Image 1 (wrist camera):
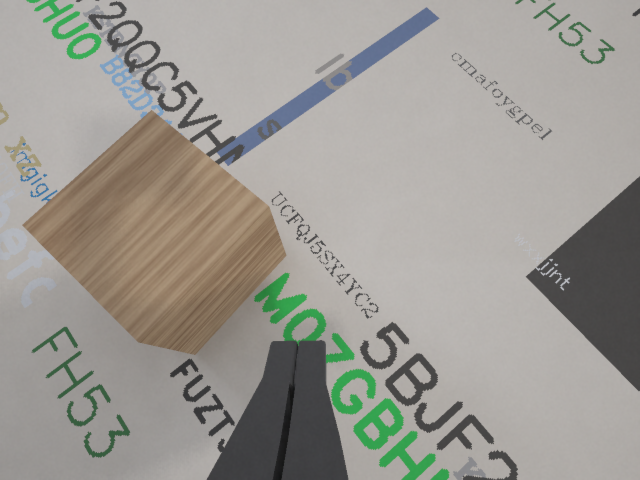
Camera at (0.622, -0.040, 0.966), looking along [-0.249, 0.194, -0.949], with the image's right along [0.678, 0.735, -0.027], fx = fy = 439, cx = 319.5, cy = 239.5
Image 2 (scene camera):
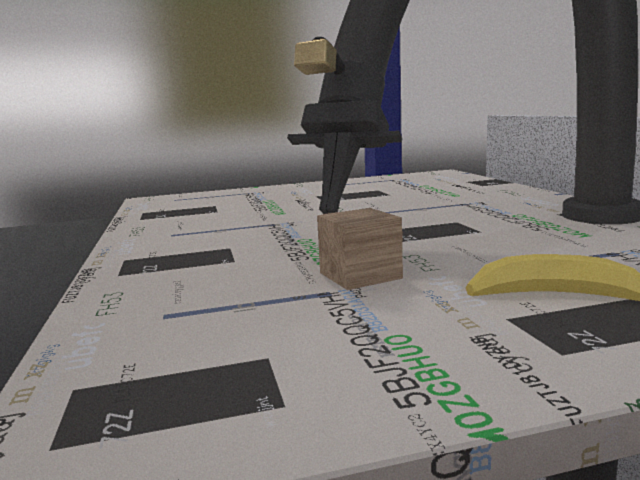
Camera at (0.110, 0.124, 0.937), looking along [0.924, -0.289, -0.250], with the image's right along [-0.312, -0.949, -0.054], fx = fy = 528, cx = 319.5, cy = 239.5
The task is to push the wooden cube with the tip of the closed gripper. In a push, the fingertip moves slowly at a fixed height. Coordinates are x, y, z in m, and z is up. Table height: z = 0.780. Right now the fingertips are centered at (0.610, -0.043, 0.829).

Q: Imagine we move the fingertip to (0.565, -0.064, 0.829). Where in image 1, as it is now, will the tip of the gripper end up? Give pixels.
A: (157, 300)

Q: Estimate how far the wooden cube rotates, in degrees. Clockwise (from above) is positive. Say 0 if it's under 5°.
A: 19

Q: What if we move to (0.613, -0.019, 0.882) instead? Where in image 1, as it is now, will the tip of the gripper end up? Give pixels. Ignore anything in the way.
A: (382, 272)
